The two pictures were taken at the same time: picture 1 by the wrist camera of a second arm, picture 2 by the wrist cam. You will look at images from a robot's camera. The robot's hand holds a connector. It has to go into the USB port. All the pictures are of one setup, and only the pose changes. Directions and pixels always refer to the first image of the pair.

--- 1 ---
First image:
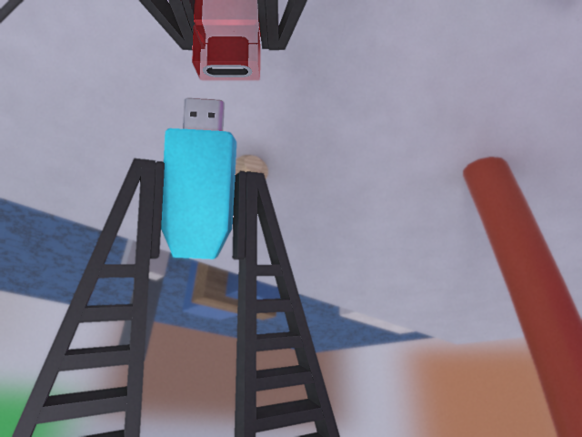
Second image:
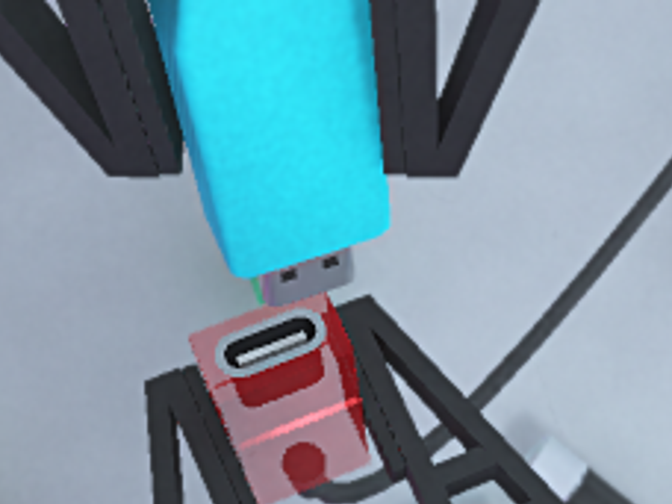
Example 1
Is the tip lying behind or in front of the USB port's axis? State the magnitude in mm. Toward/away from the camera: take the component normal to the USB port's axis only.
0.0 mm
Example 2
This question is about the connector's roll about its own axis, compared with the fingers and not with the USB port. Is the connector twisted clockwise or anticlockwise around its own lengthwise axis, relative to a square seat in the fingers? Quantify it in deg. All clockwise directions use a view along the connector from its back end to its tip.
Anticlockwise, 23°
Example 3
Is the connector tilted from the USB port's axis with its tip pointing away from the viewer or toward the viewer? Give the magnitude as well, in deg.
Toward, 9°
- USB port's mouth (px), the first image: (227, 71)
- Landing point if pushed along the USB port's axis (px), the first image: (205, 68)

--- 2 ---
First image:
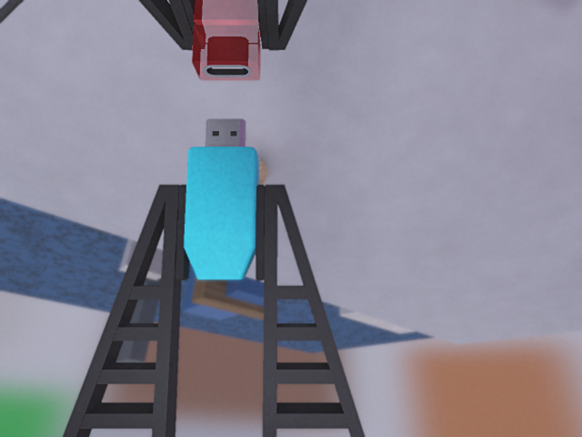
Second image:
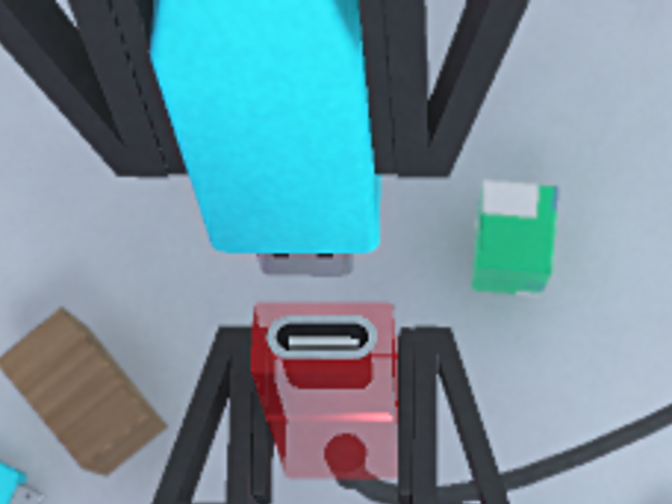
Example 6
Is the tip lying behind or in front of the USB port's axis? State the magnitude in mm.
0.0 mm
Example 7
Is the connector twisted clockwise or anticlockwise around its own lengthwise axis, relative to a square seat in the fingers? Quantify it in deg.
0°
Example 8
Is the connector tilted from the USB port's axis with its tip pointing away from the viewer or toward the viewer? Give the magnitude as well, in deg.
0°
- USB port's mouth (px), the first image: (227, 71)
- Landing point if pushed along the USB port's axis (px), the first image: (227, 71)

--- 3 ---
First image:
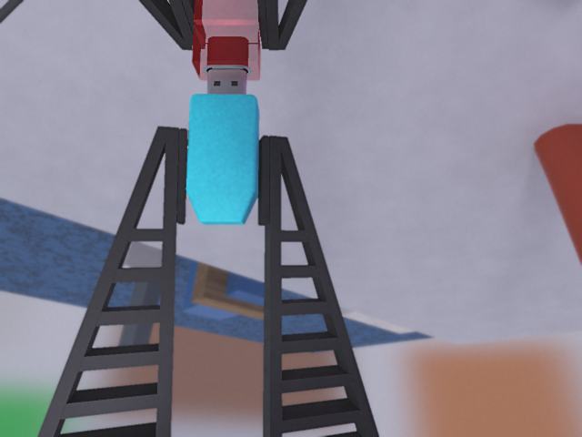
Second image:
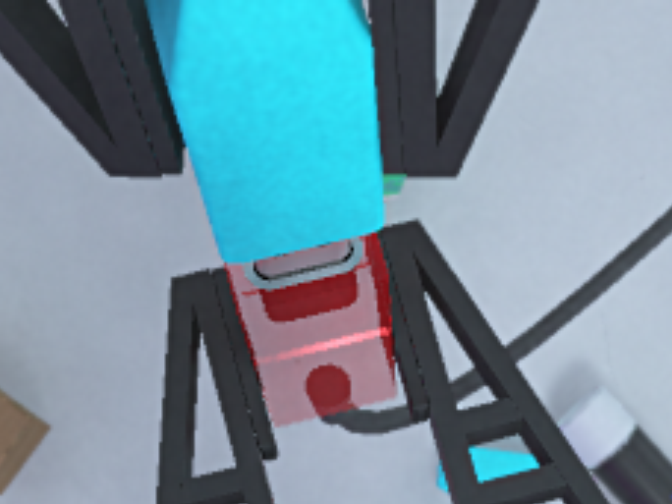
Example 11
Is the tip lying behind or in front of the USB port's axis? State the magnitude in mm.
0.0 mm
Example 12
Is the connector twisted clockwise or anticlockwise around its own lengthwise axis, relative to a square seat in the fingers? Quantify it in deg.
Anticlockwise, 16°
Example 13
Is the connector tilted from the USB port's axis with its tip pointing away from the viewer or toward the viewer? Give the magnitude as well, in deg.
0°
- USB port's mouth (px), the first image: (227, 71)
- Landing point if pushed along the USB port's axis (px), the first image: (227, 71)

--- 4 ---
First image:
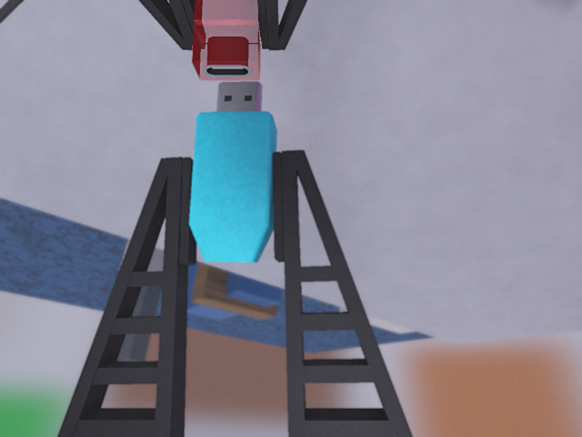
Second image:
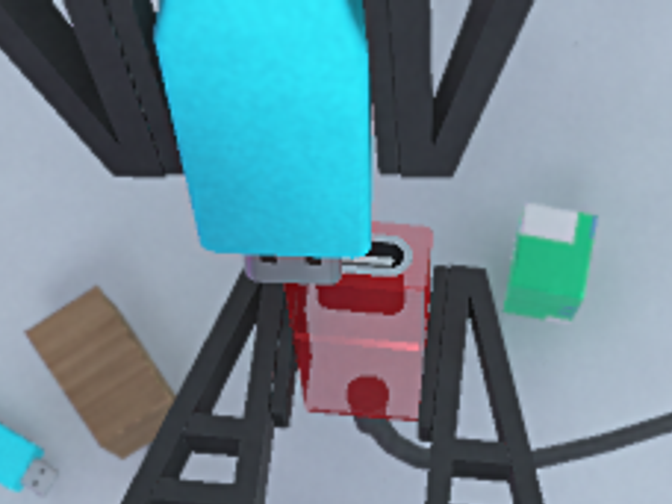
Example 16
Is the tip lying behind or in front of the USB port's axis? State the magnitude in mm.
In front, 9.5 mm
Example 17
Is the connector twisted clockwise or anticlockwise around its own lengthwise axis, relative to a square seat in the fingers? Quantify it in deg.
0°
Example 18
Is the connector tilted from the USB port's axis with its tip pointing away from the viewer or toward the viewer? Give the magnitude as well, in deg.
0°
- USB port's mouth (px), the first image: (227, 71)
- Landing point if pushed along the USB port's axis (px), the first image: (241, 45)

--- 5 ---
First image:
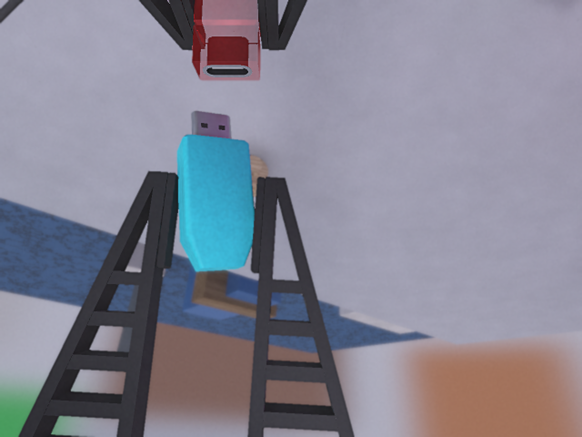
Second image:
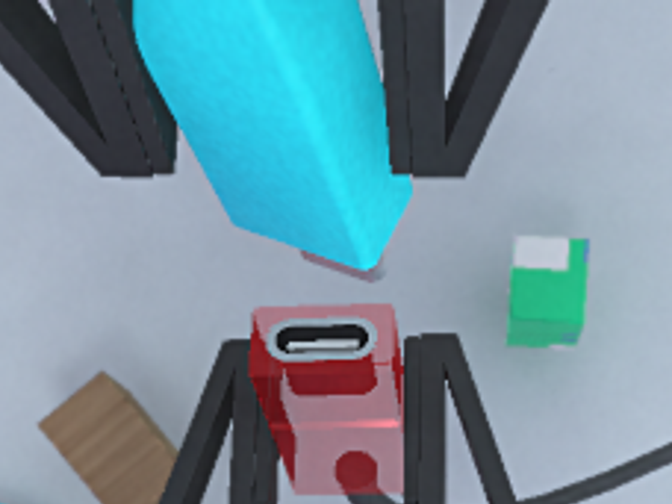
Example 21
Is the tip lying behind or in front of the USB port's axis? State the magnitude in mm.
Behind, 1.7 mm
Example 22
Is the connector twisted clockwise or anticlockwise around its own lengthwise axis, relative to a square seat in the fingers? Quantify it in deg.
Clockwise, 26°
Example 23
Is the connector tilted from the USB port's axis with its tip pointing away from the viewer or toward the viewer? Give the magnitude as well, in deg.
Away, 6°
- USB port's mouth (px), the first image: (227, 71)
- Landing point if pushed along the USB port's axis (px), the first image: (212, 73)

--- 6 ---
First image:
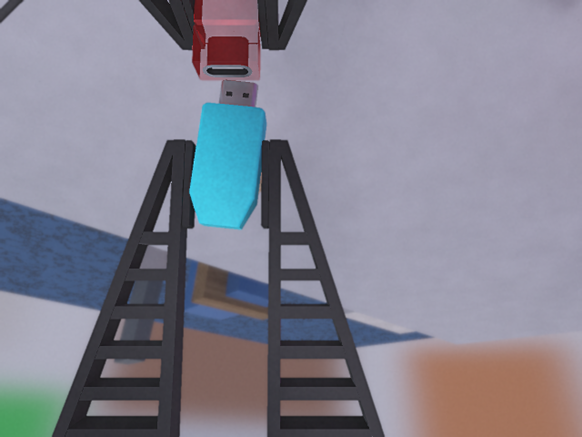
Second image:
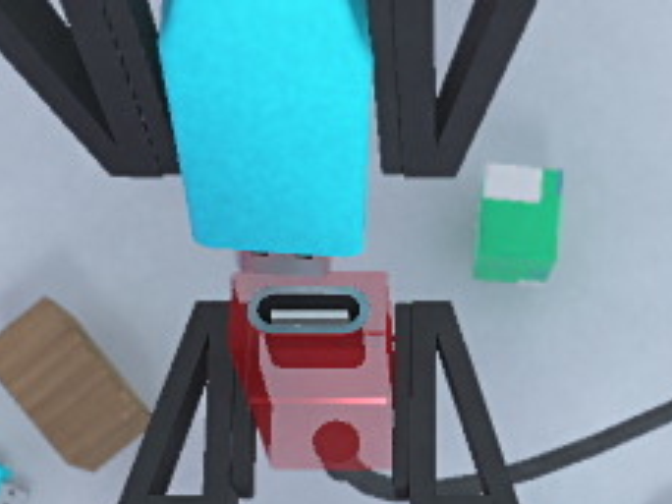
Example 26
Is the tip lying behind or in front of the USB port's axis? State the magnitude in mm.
Behind, 3.7 mm
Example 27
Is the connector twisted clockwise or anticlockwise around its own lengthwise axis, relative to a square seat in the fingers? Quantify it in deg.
0°
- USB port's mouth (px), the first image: (227, 71)
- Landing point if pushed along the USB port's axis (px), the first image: (240, 81)
